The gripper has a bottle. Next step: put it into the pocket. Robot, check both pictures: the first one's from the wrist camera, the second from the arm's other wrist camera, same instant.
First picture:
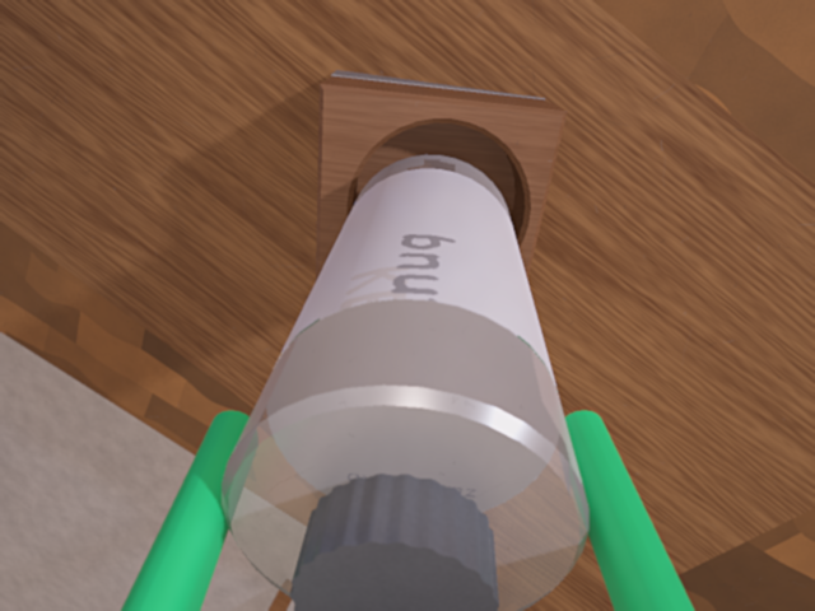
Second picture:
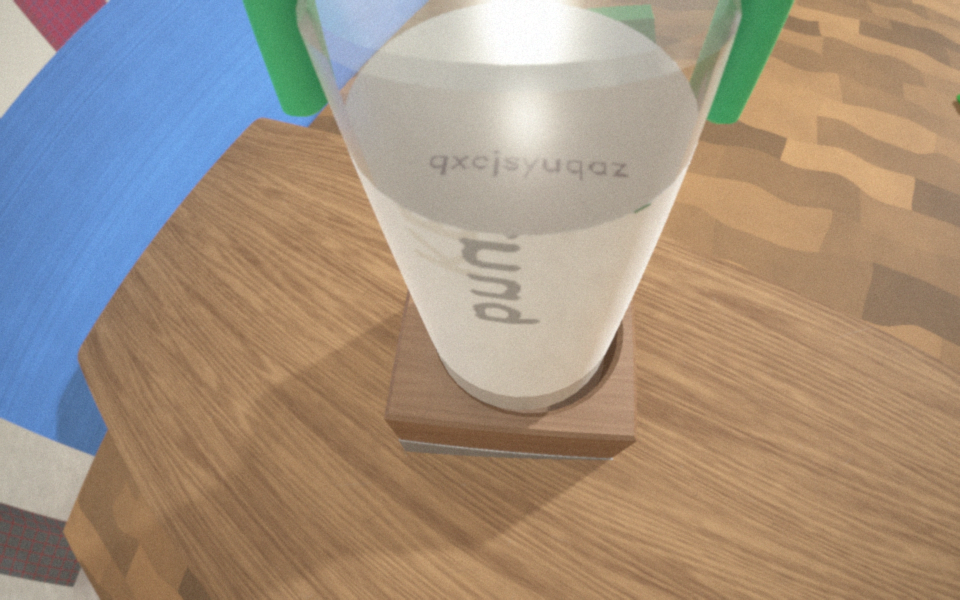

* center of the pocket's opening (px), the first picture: (438, 214)
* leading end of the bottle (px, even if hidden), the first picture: (429, 234)
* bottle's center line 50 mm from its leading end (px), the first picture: (424, 293)
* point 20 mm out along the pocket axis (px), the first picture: (441, 231)
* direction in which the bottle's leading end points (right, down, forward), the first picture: [0.08, -0.50, 0.86]
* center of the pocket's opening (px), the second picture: (529, 322)
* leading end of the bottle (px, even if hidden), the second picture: (521, 326)
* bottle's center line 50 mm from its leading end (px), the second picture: (522, 257)
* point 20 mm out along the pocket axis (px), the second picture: (534, 298)
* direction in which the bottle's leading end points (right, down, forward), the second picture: [0.08, 0.43, 0.90]
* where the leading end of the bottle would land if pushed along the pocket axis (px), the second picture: (520, 334)
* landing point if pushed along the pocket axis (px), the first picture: (429, 227)

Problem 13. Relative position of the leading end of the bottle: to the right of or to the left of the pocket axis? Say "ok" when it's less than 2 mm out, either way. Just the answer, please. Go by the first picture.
left

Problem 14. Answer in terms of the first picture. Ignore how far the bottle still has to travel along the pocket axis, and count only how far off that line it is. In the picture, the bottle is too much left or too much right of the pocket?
Too much left

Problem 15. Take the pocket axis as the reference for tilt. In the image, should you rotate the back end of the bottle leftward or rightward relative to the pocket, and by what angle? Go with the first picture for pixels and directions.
Rightward, 5°

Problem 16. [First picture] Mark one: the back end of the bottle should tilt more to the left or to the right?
right

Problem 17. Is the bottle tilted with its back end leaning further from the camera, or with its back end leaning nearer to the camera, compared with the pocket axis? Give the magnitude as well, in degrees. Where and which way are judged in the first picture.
further, 2 deg

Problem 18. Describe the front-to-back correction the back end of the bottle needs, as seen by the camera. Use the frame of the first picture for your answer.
Leaning toward the camera

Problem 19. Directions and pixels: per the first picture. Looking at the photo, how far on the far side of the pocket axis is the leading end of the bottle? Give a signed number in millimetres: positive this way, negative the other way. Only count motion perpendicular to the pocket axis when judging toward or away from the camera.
4.7

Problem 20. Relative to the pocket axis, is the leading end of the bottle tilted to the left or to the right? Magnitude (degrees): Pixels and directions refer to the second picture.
right, 4 deg

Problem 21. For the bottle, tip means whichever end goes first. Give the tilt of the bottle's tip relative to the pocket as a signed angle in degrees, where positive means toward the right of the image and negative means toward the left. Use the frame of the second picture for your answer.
+4°
